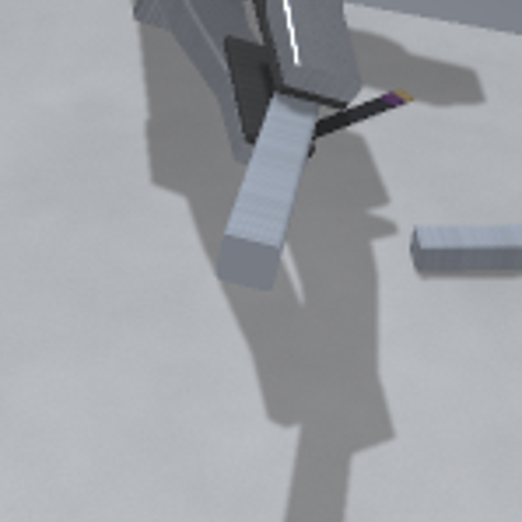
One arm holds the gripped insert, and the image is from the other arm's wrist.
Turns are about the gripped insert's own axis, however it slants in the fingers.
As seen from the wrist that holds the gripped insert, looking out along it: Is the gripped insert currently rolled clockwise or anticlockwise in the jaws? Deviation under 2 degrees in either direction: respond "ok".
Clockwise
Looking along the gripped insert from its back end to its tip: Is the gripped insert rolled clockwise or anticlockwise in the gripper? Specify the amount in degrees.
17.6 degrees clockwise
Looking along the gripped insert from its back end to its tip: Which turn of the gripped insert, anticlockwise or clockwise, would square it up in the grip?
Anticlockwise
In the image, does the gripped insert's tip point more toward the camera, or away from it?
Toward
